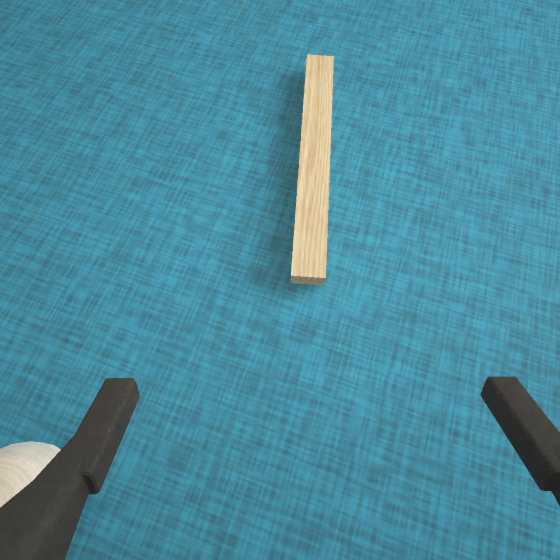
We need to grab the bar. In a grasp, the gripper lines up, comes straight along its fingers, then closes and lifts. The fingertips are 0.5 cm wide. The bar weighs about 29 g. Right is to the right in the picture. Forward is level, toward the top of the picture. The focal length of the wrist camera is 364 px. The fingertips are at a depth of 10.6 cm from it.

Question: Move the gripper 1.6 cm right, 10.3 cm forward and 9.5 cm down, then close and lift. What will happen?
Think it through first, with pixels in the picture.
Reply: Open fingertips: (239, 229) and (396, 229)
Their height above the table: 0.9 cm
Way in: clear.
The fingers overlap it by 1.0 cm from their tips.
Width at the pads: 2.0 cm
Once gripped, the pads press on it head-on.
Weight: about 29 g
Center of mass: (314, 158)
The pads can hold that.
Answer: It's held firmly, and lifts cleanly.
